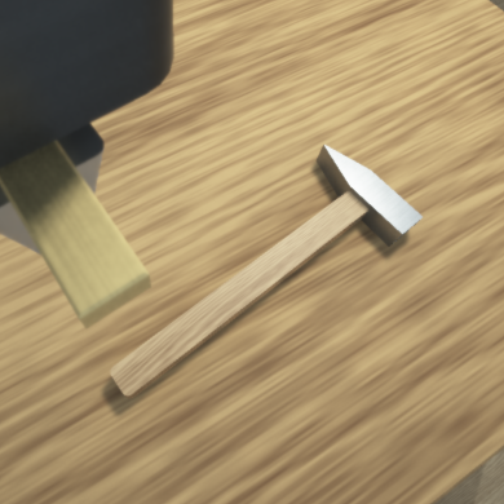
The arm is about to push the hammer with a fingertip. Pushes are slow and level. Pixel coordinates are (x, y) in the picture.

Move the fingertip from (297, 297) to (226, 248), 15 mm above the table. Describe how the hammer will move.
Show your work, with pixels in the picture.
In the picture, it goes mostly left.
The center of mass is at (353, 209).
The push's line passes below the center of mass.
Pushing left, below the center of mass, turns it clockwise.
Answer: It slides, and turns clockwise by about 25° (seen from above).
